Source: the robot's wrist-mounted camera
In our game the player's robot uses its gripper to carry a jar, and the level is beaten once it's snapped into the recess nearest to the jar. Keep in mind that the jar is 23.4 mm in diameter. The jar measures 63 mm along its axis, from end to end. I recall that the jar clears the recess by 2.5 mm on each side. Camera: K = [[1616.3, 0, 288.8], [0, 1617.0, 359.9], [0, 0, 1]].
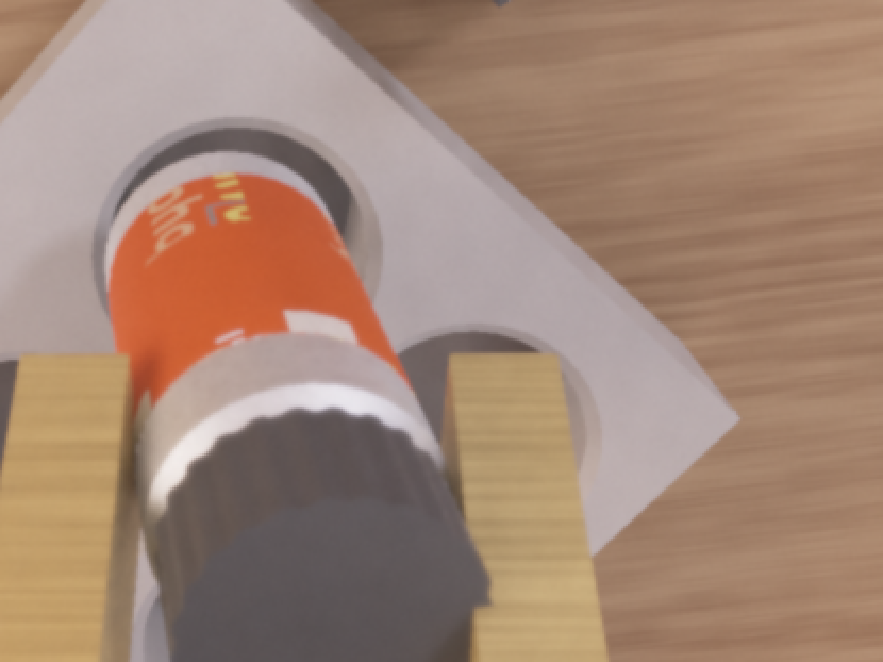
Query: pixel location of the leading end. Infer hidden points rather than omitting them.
(219, 254)
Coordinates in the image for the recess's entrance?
(238, 259)
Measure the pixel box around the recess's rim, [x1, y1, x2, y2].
[106, 131, 368, 380]
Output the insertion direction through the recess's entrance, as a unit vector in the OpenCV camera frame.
[-0.06, -0.38, 0.92]
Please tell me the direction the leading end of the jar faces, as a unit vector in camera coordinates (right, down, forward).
[-0.16, -0.46, 0.87]
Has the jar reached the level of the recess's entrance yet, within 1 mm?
No
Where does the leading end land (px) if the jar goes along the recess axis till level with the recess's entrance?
(218, 224)
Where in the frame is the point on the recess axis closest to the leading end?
(241, 291)
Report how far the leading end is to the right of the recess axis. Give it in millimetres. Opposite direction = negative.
-1.9
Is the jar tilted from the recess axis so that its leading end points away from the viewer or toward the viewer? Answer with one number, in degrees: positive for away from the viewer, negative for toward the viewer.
-6
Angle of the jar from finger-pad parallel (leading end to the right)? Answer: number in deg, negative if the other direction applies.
-9
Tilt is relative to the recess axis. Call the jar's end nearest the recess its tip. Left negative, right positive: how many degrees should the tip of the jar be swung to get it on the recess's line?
6°
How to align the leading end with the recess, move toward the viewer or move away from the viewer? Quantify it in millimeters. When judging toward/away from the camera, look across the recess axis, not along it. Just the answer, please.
Away, 4.1 mm
